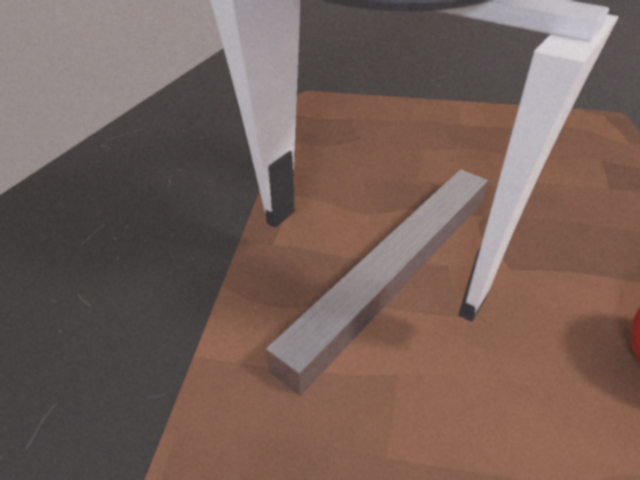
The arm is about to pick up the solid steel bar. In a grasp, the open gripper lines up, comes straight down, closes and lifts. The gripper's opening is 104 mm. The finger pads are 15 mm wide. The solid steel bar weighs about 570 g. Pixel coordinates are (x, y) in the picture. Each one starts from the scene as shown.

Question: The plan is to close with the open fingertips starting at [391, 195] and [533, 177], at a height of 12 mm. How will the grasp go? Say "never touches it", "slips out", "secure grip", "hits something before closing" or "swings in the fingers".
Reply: slips out

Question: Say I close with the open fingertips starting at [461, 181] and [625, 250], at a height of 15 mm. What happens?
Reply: A finger hits the solid steel bar on the way in.

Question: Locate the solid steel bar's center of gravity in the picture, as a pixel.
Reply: [395, 261]

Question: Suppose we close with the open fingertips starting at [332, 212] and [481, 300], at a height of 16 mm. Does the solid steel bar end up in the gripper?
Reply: Yes

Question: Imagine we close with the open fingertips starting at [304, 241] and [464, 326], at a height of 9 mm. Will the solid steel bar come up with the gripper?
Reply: Yes.

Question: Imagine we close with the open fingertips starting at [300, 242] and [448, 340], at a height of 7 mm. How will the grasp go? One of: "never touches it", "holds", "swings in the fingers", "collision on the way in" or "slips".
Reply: holds

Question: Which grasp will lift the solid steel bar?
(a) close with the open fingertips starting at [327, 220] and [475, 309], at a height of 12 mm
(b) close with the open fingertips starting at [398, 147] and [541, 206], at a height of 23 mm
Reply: (a)

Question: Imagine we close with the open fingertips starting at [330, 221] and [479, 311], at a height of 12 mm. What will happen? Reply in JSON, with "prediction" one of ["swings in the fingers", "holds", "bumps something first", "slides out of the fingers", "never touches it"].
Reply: {"prediction": "holds"}

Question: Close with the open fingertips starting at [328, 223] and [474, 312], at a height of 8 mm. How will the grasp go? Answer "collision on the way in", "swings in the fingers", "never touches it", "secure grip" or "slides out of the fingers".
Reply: secure grip
